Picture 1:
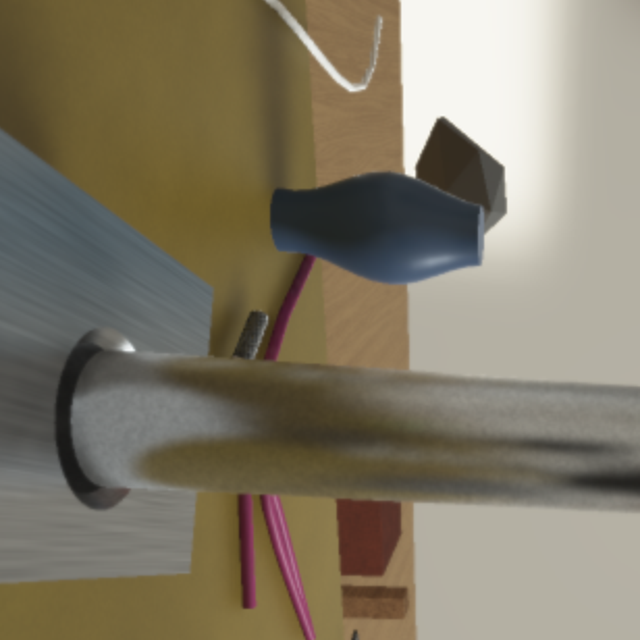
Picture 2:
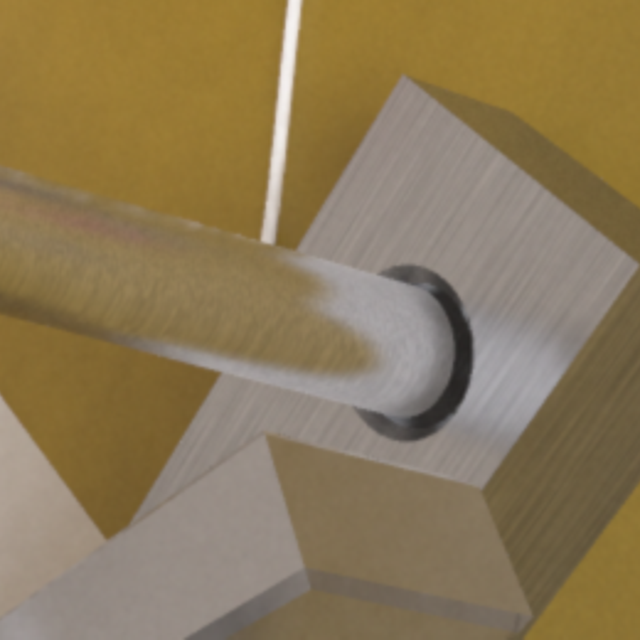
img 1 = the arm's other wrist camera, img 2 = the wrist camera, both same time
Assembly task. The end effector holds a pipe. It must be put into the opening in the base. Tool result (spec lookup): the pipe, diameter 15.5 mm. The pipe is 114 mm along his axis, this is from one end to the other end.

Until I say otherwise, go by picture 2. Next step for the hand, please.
It's lined up and straight, so push it straight in.
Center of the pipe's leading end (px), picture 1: [108, 418]
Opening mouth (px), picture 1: [106, 419]
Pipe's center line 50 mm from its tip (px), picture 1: [553, 445]
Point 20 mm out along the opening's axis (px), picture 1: [291, 428]
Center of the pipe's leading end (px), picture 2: [401, 349]
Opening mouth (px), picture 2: [403, 350]
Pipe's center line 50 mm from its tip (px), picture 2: [45, 251]
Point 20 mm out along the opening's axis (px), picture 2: [267, 312]
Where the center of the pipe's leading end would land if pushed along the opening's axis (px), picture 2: [402, 350]
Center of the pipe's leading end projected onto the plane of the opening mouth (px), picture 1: [106, 418]
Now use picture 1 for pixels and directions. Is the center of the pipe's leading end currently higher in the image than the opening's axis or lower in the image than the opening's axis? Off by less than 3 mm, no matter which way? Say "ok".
ok
